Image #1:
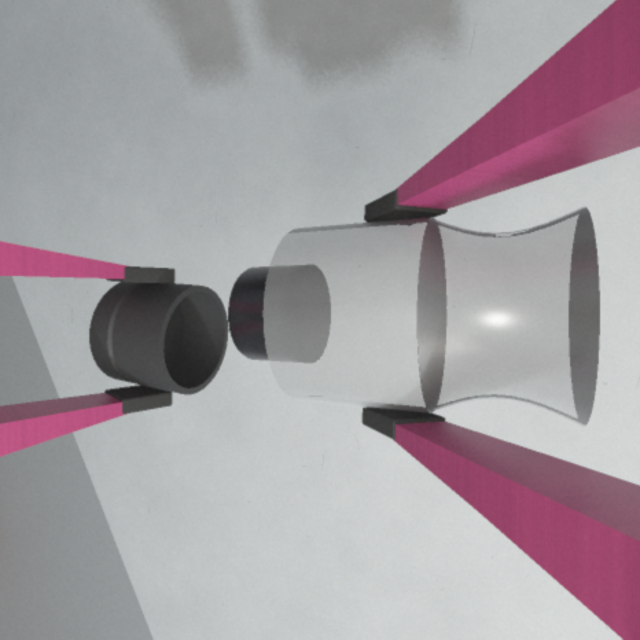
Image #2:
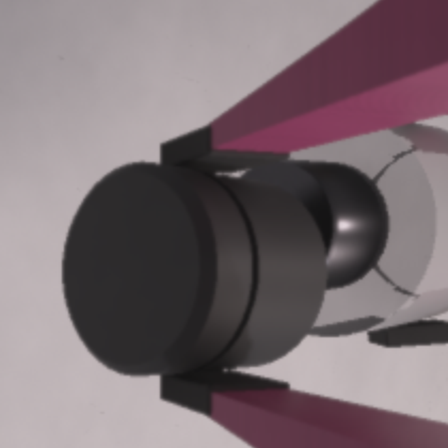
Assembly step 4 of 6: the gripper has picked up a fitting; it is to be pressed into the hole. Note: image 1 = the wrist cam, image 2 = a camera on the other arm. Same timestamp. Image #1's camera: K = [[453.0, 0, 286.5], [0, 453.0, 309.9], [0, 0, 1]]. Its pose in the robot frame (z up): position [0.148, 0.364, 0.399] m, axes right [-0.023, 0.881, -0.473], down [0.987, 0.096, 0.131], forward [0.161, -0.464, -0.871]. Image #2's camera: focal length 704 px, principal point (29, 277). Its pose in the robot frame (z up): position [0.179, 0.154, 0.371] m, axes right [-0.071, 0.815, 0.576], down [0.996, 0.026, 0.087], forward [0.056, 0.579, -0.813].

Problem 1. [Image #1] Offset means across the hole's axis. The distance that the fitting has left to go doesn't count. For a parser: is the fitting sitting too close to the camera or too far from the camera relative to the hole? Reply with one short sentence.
It is too far from the camera.
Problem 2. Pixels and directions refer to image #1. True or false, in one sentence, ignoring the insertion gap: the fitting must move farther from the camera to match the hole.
False, it must not move farther from the camera.
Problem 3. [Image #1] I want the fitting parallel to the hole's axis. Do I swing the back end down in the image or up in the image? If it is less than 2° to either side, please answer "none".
down
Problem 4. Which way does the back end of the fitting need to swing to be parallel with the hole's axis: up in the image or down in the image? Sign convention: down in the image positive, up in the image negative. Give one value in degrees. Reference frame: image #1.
5
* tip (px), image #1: (252, 313)
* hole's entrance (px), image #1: (197, 340)
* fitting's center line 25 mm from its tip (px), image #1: (324, 314)
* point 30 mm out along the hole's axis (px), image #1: (276, 352)
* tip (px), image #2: (271, 228)
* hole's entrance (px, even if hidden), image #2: (240, 273)
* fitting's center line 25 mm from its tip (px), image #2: (332, 225)
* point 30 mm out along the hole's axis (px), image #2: (324, 277)
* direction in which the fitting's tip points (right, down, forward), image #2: [-0.80, 0.06, -0.60]
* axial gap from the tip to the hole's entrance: 17.7 mm
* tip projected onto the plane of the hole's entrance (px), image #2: (219, 222)
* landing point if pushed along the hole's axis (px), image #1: (208, 308)
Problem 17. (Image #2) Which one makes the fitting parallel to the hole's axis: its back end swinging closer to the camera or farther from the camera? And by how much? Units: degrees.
1° closer
